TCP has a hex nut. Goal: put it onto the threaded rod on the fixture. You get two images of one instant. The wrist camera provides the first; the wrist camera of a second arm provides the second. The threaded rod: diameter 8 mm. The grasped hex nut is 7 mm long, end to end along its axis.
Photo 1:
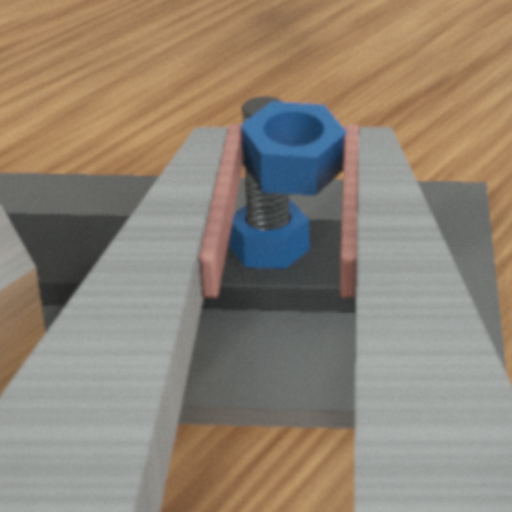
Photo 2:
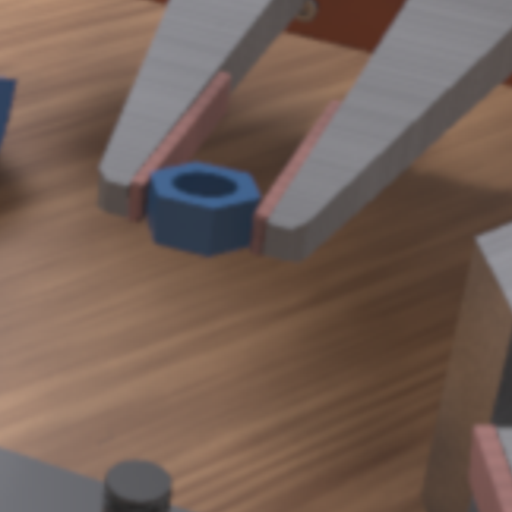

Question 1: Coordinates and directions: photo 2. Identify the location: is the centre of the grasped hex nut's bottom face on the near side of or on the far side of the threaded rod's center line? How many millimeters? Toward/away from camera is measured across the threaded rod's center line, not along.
Far side, 39 mm

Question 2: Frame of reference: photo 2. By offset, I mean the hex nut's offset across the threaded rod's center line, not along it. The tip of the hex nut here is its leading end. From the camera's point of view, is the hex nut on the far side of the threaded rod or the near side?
The far side

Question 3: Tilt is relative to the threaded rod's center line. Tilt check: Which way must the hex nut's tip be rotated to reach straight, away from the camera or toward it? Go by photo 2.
The tip must be rotated 8° away from the camera.

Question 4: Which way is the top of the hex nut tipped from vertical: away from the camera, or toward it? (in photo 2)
away

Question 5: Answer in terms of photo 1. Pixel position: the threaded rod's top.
x=263, y=105

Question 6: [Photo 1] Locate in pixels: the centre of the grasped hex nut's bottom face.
x=293, y=167

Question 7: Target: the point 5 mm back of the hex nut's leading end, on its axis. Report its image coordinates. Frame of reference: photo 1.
x=293, y=139

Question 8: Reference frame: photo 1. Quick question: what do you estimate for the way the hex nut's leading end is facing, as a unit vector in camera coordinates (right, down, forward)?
[-0.05, 0.83, 0.56]

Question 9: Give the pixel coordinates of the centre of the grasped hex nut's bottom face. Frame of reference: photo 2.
x=199, y=234

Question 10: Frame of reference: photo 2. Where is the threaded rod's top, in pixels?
x=138, y=479

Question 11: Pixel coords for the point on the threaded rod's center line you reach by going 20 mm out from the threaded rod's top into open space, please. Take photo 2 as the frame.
x=152, y=335

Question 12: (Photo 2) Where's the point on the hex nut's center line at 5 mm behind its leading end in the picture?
x=203, y=197

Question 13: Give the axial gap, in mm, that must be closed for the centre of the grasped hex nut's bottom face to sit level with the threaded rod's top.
9 mm

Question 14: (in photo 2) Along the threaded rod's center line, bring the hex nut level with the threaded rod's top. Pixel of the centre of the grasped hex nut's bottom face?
x=193, y=291

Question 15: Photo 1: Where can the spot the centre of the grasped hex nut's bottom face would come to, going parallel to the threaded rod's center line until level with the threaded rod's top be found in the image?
x=294, y=221
